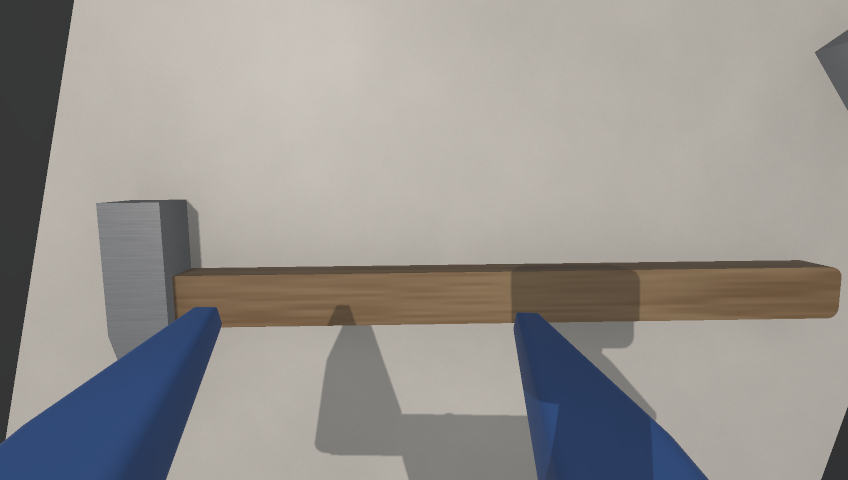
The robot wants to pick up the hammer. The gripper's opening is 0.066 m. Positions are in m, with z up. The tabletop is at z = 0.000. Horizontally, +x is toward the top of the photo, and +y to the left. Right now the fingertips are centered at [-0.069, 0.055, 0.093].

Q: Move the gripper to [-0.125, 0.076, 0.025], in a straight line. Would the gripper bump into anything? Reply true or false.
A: false

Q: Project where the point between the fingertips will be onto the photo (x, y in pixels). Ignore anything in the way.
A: [327, 414]

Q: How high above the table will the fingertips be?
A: 0.025 m

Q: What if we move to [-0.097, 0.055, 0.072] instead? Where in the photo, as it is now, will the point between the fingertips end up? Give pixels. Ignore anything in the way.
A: [376, 397]

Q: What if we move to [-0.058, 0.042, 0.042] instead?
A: [422, 238]

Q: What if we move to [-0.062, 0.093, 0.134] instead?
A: [69, 347]

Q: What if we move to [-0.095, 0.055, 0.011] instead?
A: [388, 324]
